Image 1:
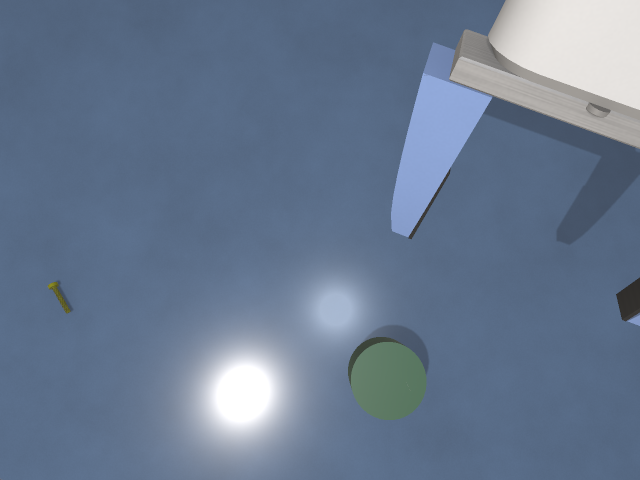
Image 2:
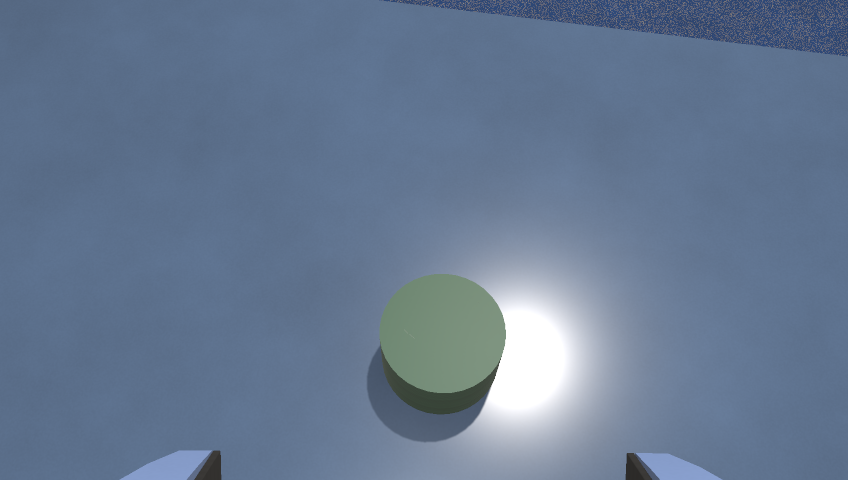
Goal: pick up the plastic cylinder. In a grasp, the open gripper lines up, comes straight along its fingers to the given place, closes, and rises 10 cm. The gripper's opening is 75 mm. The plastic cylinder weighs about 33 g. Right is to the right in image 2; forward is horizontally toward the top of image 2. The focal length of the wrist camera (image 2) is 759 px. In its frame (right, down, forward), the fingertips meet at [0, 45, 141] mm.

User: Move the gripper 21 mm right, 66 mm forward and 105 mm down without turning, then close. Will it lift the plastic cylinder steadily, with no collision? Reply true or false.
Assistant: true

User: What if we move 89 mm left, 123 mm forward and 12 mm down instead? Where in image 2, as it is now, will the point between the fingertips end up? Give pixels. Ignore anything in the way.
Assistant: [97, 23]

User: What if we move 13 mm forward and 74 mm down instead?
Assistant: [420, 479]

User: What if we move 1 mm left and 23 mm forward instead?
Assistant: [419, 361]

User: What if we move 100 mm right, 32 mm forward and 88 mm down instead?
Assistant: [743, 426]

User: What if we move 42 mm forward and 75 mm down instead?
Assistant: [420, 380]

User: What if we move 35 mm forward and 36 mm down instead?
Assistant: [422, 360]

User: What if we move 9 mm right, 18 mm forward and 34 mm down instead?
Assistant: [459, 428]

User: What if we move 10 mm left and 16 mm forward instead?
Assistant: [375, 395]
